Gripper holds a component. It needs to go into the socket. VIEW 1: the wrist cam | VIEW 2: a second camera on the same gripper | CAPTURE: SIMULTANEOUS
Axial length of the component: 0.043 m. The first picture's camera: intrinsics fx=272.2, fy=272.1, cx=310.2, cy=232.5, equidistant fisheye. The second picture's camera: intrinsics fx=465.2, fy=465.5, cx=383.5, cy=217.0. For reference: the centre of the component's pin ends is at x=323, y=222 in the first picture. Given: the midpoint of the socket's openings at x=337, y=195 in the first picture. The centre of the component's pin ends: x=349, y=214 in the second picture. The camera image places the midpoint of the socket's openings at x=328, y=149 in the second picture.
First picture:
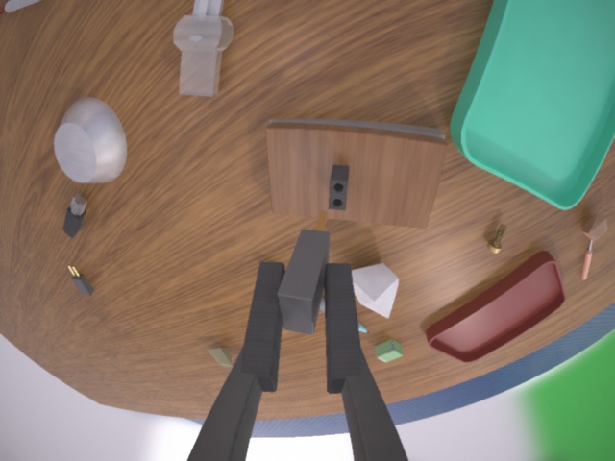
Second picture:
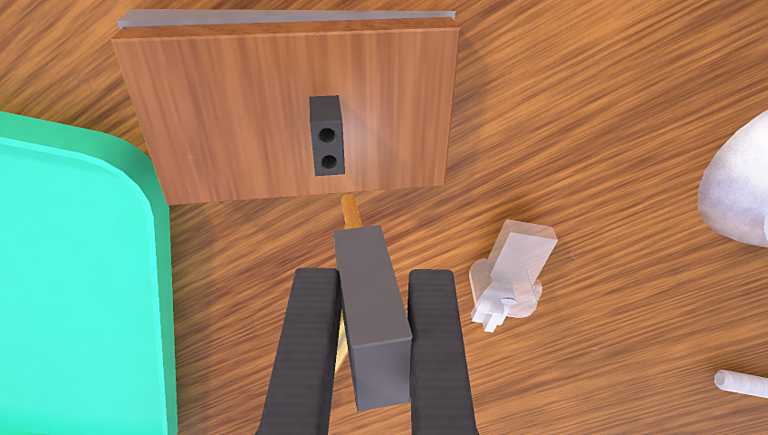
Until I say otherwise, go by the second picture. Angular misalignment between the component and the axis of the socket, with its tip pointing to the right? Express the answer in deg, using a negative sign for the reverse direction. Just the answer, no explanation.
-3
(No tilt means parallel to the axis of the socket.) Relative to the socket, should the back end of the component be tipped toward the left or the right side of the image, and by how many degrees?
Toward the left side, 3 degrees
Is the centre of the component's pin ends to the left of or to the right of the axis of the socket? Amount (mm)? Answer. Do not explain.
right, 3.4 mm
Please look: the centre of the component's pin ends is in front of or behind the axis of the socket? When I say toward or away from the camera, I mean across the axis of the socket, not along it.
behind
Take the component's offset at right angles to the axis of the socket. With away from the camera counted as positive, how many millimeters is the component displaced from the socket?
2.6 mm
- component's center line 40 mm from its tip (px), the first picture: x=298, y=308
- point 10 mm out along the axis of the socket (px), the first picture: x=336, y=207
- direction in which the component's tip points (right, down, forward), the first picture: [0.20, -0.61, 0.77]
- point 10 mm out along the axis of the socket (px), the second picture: x=330, y=169
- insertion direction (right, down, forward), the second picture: [-0.14, -0.60, 0.79]
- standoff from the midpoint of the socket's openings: 25.7 mm
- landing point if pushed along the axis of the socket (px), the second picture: x=341, y=157
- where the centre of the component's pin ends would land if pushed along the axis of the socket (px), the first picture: x=330, y=190
